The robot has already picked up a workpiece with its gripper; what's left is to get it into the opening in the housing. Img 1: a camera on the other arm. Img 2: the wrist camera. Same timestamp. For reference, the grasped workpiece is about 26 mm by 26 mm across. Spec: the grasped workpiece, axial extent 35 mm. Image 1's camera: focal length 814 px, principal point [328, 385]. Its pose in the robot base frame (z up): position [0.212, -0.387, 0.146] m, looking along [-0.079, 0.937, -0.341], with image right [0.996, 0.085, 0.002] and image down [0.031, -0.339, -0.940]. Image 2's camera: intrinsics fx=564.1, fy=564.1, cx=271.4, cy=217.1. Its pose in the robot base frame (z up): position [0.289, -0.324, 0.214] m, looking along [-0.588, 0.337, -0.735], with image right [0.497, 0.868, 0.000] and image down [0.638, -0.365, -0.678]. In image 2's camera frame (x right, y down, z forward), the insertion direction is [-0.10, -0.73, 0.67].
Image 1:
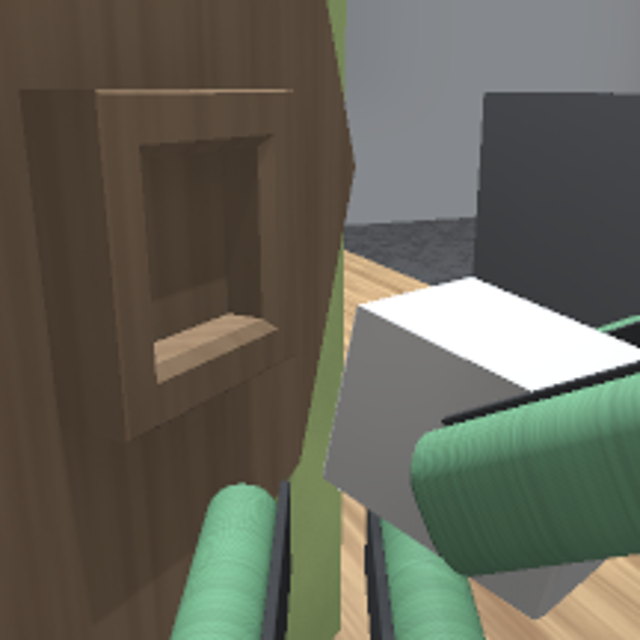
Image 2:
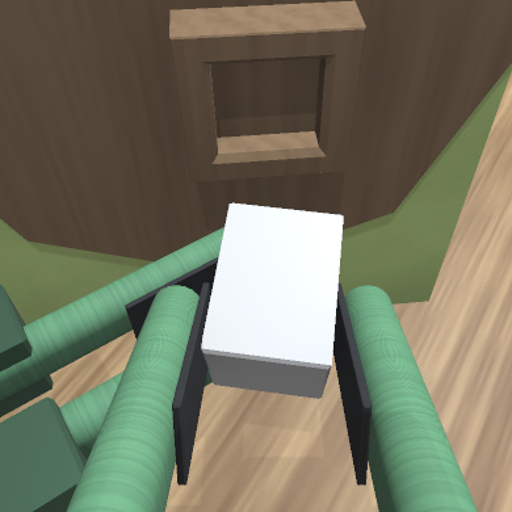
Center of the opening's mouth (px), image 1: [219, 251]
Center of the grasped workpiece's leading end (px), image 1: [395, 372]
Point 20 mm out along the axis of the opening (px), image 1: [334, 264]
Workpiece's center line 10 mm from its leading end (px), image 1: [451, 402]
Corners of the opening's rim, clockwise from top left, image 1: [150, 160], [268, 147], [271, 320], [165, 367]
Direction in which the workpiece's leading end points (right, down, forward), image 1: [-0.72, -0.42, 0.55]
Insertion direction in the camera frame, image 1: [-0.88, -0.17, 0.45]
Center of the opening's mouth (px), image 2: [269, 113]
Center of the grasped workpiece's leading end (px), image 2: [285, 235]
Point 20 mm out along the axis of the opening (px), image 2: [277, 164]
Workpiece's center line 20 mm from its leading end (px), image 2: [275, 310]
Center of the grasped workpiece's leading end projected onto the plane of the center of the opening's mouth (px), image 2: [272, 156]
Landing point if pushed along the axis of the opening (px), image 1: [226, 343]
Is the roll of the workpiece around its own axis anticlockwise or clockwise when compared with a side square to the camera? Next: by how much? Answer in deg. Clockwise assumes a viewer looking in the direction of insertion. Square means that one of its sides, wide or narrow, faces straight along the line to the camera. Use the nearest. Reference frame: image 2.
3° anticlockwise
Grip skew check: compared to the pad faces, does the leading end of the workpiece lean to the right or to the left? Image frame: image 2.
Right
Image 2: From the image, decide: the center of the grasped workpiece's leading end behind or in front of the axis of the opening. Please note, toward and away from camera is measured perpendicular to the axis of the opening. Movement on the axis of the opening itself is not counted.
Behind
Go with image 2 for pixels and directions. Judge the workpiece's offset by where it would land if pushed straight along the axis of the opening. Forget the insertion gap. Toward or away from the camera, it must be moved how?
Toward the camera
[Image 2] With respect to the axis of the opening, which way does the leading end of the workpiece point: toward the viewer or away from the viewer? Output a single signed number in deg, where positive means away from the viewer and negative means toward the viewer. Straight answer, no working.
-10
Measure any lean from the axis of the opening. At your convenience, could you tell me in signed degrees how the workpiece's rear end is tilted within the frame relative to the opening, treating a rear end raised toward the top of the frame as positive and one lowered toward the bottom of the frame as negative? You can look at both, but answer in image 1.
-15°
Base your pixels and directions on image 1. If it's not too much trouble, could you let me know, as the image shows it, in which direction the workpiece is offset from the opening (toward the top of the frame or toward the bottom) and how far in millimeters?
Toward the bottom of the frame, 14.0 mm
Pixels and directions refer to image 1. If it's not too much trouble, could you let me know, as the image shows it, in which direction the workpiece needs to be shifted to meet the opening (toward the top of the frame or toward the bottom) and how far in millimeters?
Toward the top of the frame, 14.0 mm
